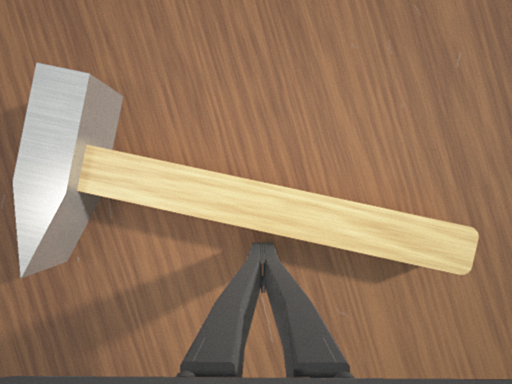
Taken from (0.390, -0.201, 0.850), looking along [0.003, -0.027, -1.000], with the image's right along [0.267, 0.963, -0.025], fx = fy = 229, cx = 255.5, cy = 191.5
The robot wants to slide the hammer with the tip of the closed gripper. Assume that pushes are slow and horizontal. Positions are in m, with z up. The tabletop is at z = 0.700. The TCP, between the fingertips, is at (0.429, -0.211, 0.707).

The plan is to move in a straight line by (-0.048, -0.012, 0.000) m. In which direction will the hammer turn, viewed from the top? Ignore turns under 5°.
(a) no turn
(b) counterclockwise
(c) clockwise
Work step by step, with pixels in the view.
The push goes from (262, 255) to (223, 187).
In the view, it goes mostly up.
The center of mass is at (92, 162). Projected to the push's height, it's at (101, 164).
The push's line passes right of the center of mass.
Pushing up, right of the center of mass, turns it counterclockwise.
Answer: b
